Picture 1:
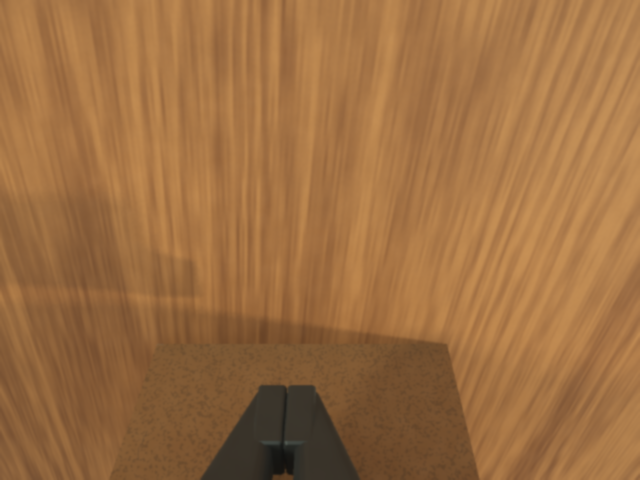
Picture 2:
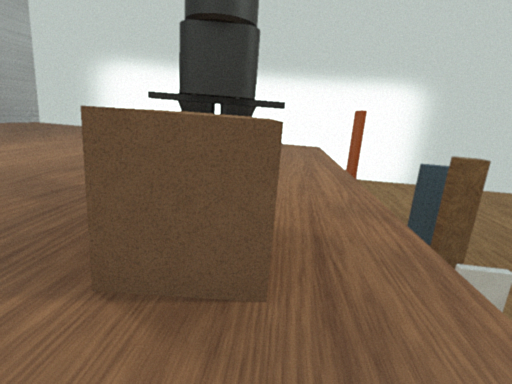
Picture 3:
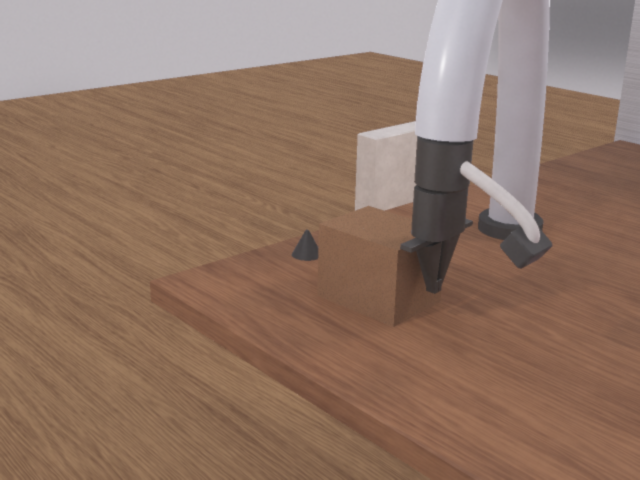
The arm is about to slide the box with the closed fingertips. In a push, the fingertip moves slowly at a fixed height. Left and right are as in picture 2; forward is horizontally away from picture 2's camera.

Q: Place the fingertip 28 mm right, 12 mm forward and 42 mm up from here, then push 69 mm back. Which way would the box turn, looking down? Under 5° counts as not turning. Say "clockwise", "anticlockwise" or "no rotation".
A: clockwise
